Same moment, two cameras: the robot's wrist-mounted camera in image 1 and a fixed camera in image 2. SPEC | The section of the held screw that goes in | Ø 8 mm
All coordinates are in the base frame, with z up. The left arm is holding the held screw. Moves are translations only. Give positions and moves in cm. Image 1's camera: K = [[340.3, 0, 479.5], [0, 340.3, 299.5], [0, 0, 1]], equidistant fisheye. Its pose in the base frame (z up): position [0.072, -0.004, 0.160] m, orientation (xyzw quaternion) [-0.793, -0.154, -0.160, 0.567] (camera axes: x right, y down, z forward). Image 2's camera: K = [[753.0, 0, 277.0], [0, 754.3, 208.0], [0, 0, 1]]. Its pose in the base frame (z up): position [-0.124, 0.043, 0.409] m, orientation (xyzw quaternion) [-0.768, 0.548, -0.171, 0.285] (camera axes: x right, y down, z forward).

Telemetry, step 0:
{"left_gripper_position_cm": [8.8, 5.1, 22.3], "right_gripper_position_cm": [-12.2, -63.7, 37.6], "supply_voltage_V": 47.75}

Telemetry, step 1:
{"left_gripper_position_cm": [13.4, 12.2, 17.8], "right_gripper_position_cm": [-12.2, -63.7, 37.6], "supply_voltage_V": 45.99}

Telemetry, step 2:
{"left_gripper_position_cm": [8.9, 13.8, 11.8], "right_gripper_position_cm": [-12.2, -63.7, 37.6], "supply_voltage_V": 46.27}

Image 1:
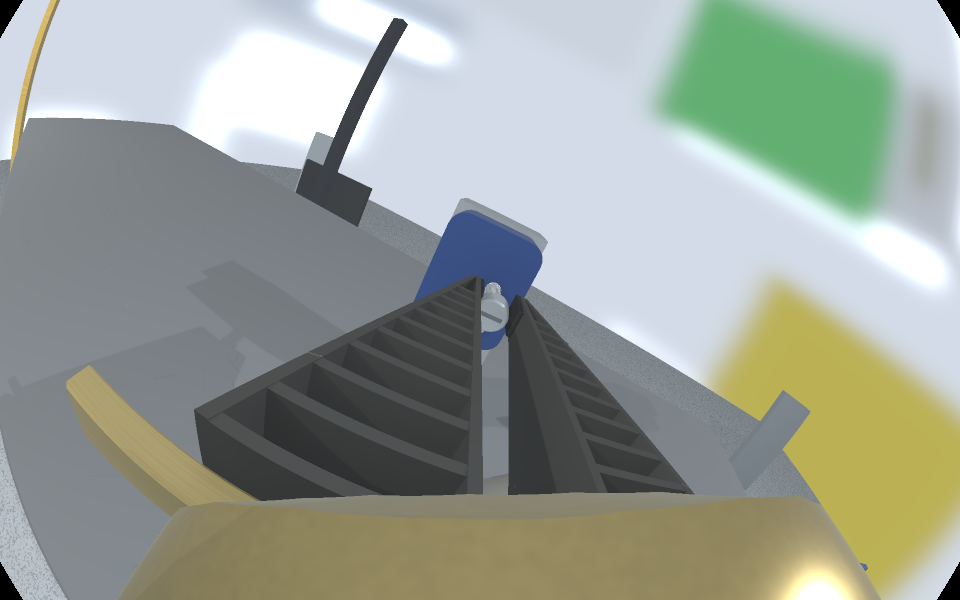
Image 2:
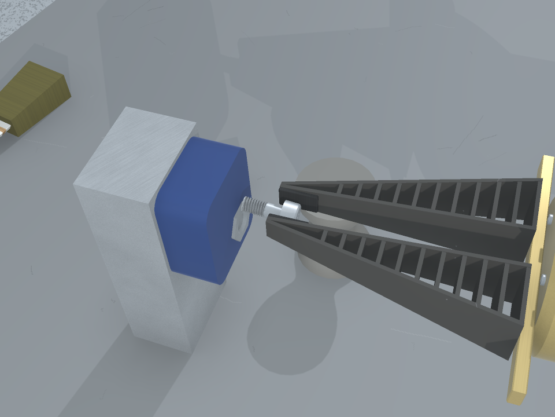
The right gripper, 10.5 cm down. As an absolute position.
[-12.2, -63.7, 27.1]
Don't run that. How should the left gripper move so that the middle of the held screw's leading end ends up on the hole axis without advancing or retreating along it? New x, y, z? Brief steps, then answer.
Now at [8.9, 13.8, 11.8]
Move by [-0.1, 0.0, -1.5]
x: 8.9 - 0.1 = 8.8
y: 13.8 + 0.0 = 13.8
z: 11.8 - 1.5 = 10.3
So: [8.8, 13.8, 10.3]
